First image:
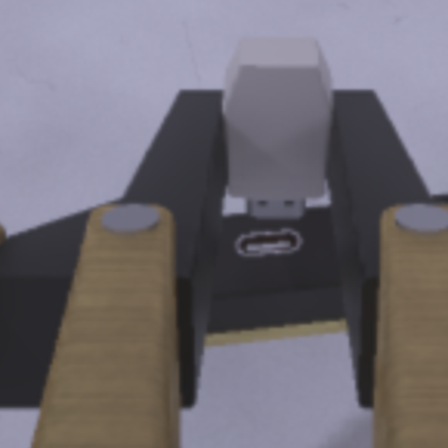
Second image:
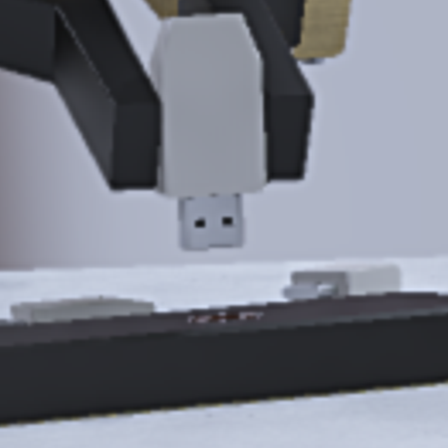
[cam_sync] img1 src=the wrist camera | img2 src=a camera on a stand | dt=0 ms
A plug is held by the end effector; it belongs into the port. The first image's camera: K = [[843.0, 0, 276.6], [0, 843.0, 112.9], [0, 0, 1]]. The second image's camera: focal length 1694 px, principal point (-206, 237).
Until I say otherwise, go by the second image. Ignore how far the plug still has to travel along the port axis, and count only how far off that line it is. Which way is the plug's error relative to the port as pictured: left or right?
Left

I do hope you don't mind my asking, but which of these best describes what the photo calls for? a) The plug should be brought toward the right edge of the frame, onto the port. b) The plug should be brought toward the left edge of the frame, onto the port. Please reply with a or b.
a

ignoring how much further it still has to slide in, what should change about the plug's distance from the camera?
make it closer

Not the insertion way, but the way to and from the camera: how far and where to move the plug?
1.0 mm closer to the camera

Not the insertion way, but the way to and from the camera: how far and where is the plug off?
1.0 mm too far from the camera
